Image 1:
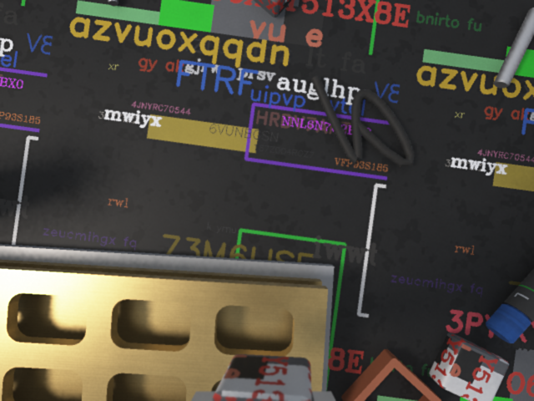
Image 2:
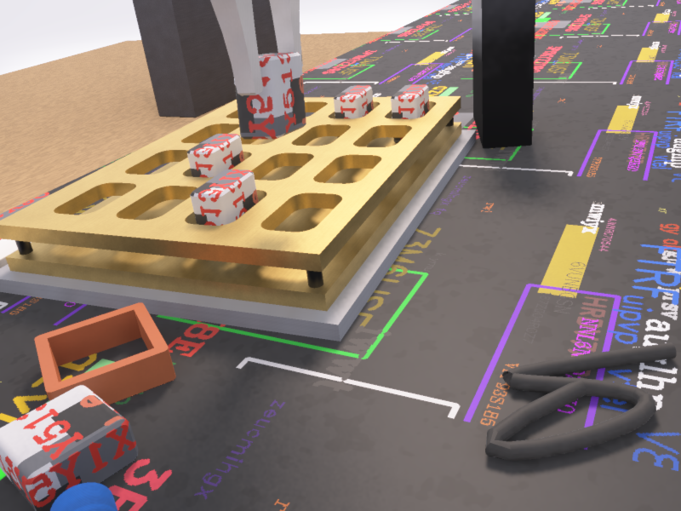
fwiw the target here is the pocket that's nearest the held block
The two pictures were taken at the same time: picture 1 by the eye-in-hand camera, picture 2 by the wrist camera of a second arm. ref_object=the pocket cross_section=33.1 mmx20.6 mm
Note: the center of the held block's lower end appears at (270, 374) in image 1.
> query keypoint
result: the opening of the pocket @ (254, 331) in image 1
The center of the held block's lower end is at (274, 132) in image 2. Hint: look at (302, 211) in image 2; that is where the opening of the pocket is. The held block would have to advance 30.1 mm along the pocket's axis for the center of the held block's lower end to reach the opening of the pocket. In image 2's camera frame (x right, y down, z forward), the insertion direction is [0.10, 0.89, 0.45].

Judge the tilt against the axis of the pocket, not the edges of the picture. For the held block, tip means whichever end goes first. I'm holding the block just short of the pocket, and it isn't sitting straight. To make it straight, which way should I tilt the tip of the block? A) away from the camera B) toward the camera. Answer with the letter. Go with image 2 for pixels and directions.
A

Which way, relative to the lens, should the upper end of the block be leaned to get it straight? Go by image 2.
Toward the lens

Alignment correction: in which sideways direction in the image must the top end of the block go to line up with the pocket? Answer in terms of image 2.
Left

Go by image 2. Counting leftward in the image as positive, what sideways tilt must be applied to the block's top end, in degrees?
3.4°

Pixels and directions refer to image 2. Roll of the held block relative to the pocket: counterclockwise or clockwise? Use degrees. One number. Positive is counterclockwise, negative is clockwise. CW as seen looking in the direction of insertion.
3.6

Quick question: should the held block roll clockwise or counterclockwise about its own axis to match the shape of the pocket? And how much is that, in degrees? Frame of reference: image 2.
Clockwise, 3.6°

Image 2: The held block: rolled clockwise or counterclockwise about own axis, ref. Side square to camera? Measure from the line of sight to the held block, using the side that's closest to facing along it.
Clockwise

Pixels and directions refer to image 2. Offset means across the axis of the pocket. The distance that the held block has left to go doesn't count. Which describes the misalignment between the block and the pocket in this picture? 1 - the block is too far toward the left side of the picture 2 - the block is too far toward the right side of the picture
1

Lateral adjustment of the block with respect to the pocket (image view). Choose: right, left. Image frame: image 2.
Right

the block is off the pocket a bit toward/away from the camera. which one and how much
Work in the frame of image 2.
toward, 4 mm
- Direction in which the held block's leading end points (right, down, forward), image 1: [0.12, 0.01, 0.99]
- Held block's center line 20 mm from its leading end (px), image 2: (268, 68)
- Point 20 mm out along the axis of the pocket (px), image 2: (295, 156)
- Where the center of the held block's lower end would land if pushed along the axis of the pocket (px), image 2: (288, 218)
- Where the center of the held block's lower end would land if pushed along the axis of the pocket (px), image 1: (269, 338)

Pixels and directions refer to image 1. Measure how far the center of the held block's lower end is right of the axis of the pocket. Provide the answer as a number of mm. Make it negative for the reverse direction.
6

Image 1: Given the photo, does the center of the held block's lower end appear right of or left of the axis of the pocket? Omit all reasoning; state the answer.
Right

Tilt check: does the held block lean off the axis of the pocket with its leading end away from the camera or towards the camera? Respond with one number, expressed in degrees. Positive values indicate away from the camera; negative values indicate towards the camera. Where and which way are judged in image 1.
0.1
